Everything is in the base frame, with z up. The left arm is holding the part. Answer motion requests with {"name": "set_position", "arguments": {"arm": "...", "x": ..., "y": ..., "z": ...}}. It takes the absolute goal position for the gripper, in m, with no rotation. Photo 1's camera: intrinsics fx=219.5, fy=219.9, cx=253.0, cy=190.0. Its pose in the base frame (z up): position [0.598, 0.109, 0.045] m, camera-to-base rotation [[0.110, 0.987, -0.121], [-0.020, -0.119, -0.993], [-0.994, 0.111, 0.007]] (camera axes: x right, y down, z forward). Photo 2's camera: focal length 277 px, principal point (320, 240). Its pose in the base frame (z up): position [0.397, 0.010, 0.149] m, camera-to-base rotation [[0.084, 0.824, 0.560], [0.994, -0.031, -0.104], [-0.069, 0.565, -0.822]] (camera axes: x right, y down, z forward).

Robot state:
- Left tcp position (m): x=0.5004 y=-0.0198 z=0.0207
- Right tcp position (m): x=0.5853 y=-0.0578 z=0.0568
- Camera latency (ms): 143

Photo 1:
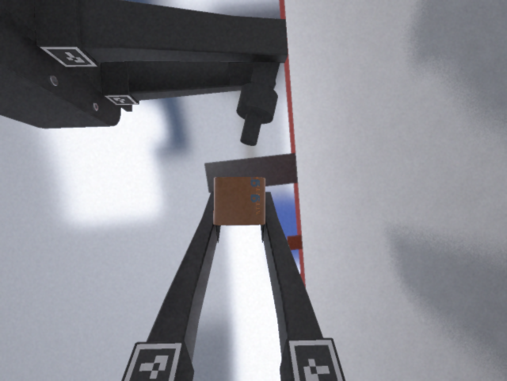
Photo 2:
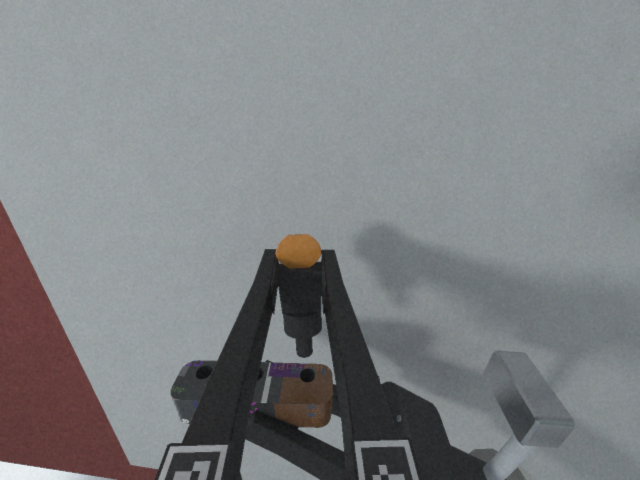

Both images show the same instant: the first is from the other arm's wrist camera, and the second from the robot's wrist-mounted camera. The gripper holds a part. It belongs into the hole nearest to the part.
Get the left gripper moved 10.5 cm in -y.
{"name": "set_position", "arguments": {"arm": "left", "x": 0.5004, "y": -0.1248, "z": 0.0207}}
